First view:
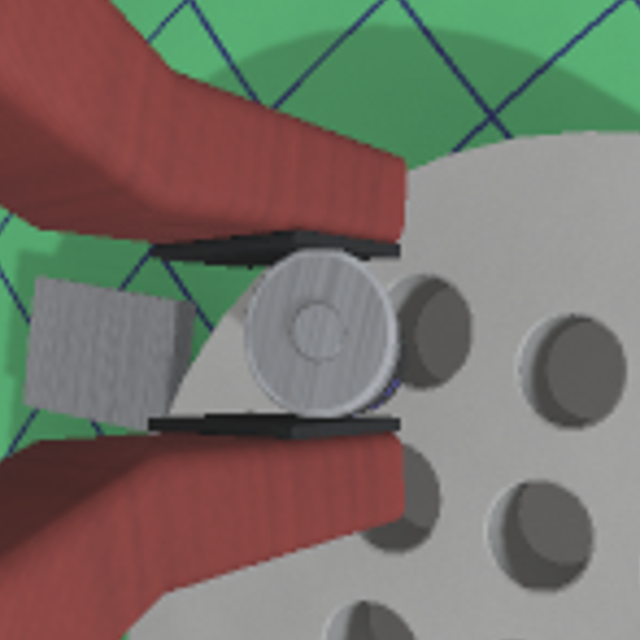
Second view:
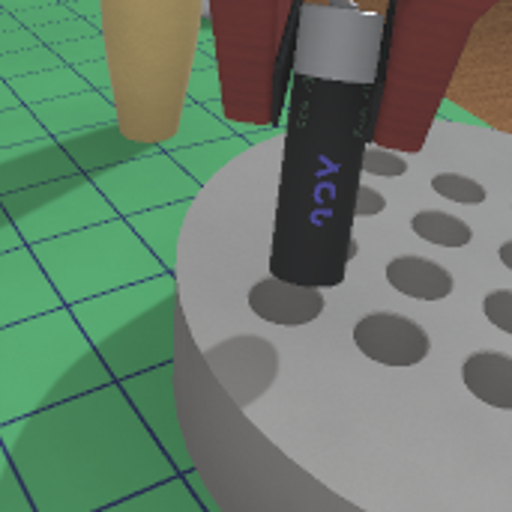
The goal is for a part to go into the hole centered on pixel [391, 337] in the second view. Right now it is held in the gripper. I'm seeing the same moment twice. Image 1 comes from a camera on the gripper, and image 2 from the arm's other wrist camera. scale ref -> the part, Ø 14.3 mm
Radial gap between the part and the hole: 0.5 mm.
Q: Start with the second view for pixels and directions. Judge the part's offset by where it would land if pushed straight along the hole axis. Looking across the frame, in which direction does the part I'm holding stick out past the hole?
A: To the left.
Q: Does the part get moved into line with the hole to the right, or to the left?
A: right
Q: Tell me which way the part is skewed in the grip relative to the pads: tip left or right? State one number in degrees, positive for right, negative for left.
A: 2
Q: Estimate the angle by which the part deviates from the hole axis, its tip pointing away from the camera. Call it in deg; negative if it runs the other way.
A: -17
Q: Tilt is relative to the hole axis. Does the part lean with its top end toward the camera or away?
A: away
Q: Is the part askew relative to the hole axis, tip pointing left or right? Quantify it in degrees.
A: 3 deg right
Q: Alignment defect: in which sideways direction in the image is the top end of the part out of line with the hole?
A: Left
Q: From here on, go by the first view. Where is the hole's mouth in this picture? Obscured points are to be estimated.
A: [388, 496]
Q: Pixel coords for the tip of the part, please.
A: [355, 356]
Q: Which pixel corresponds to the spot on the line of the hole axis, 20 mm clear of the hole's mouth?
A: [338, 515]
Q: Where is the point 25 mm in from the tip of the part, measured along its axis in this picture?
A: [340, 347]
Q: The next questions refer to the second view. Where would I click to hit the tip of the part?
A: [306, 274]
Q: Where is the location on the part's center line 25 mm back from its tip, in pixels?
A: [324, 145]
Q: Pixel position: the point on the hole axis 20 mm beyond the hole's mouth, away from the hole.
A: [414, 258]
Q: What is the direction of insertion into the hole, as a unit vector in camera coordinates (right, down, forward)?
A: [-0.08, 0.69, 0.72]
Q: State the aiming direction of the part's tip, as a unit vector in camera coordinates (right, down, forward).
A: [-0.10, 0.87, 0.47]
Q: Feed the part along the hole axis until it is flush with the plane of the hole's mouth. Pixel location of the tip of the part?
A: [298, 319]
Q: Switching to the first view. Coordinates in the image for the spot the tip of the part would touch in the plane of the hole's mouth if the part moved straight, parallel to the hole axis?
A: [383, 357]
